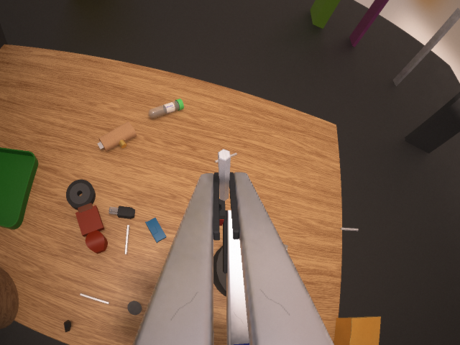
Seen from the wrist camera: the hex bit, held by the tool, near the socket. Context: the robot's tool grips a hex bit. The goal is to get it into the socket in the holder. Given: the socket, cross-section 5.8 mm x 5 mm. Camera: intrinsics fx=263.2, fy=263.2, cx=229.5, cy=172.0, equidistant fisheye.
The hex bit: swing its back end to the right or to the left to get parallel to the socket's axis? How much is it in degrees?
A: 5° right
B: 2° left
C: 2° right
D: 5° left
A
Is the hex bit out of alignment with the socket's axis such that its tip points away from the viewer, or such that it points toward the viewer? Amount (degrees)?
away, 4°
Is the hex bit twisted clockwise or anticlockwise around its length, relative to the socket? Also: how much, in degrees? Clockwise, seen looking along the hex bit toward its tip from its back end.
Unclear from this view: probably between 2° clockwise and 27° anticlockwise. A closer look or another angle would help.
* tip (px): (223, 196)
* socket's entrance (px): (217, 206)
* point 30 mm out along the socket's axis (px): (221, 186)
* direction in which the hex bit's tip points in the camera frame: [-0.02, 0.42, 0.91]
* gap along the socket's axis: 0.0175 m
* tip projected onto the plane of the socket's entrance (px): (221, 207)
